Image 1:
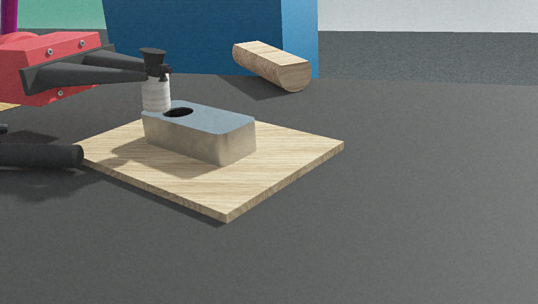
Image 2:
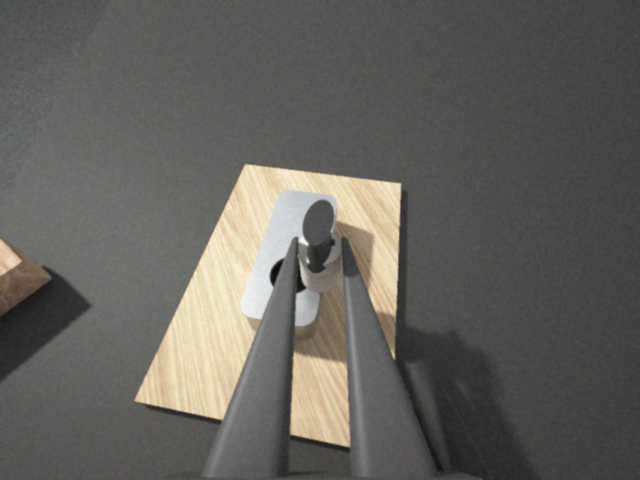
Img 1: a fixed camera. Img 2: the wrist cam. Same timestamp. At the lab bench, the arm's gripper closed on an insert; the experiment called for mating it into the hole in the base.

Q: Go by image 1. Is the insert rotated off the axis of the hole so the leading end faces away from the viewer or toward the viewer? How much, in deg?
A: 1.1 degrees away
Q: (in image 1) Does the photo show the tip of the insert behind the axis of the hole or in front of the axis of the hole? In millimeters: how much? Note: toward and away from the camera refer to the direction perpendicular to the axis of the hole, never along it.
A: 9.4 mm in front
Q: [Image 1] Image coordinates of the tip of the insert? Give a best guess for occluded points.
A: [157, 108]
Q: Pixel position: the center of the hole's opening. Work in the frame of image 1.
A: [178, 112]
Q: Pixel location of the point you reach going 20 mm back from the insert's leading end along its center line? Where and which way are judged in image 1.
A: [155, 84]
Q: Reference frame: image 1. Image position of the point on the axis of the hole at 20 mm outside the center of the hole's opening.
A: [175, 88]
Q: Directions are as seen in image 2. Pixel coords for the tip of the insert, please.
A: [321, 276]
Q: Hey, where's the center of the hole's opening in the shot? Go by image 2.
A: [291, 274]
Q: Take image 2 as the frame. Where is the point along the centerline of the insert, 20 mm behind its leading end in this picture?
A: [320, 255]
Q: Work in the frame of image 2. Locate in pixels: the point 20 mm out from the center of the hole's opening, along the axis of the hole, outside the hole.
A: [288, 256]
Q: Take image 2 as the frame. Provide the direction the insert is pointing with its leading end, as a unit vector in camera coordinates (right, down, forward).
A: [0.03, 0.62, 0.78]
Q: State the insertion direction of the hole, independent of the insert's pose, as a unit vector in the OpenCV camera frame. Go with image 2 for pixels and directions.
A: [0.00, 0.57, 0.82]
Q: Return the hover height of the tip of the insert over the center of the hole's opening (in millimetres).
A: 8.4
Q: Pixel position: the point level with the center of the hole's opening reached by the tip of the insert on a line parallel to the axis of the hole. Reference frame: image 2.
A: [321, 283]
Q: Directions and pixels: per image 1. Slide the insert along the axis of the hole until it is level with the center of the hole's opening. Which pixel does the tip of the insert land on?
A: [158, 118]
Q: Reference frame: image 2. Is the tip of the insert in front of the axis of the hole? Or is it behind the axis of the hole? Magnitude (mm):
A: 7.4 mm in front
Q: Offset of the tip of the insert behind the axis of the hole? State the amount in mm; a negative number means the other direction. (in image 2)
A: -7.4
